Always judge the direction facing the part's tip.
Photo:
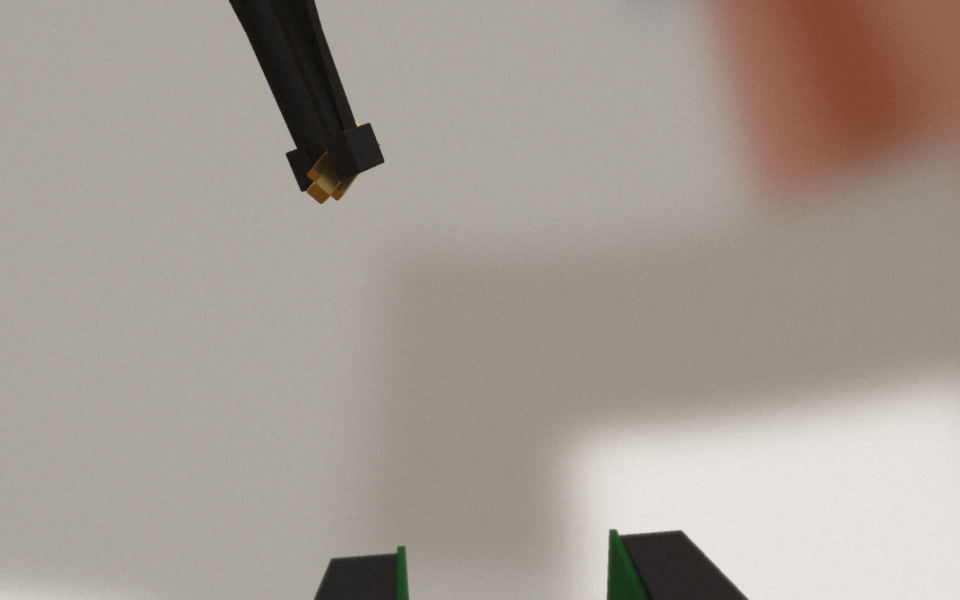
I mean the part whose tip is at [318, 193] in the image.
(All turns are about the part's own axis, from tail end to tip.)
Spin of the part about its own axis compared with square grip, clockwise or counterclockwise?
counterclockwise
